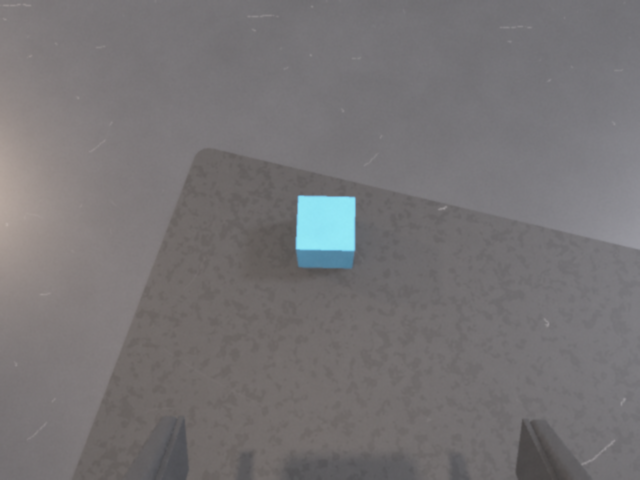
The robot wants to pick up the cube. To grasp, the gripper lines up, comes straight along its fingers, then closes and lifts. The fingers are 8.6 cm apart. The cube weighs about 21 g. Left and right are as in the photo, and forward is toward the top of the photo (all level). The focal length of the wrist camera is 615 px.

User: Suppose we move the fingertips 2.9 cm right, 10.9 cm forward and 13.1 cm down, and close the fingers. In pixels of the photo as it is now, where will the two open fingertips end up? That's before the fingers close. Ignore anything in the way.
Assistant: (310, 233) and (475, 234)

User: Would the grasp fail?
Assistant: Yes.

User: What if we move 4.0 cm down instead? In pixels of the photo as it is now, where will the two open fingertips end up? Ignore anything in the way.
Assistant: (213, 447) and (481, 450)

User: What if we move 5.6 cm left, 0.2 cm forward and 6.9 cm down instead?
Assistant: (75, 445) and (309, 447)
